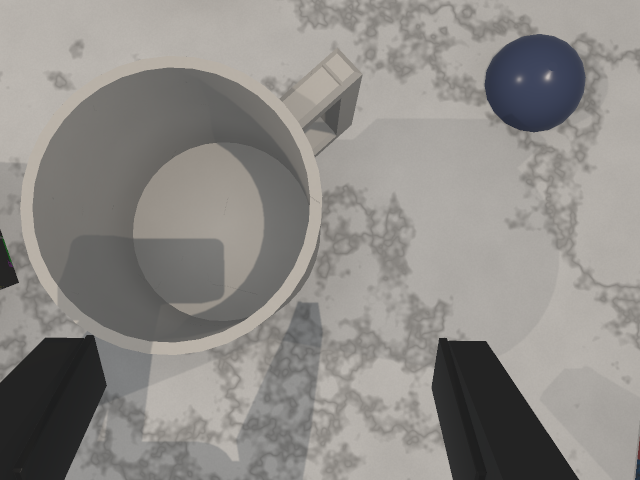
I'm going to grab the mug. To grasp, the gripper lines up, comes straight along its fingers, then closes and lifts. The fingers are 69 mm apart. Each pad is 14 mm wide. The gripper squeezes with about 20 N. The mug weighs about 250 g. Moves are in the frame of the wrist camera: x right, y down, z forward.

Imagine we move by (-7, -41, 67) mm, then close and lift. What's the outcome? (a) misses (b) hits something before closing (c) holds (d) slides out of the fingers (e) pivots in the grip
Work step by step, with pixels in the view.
Open fingertips: (162, 190) and (372, 192)
Their height above the table: 69 mm
Way in: clear.
The fingers overlap it by 31 mm from their tips.
Width at the pads: 8 mm
Once gripped, the pads press on it about 10° from head-on.
Weight: about 250 g
Center of mass: (219, 212)
The pads can hold that.
Answer: c

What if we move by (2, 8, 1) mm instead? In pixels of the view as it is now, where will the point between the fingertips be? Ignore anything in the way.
(277, 397)
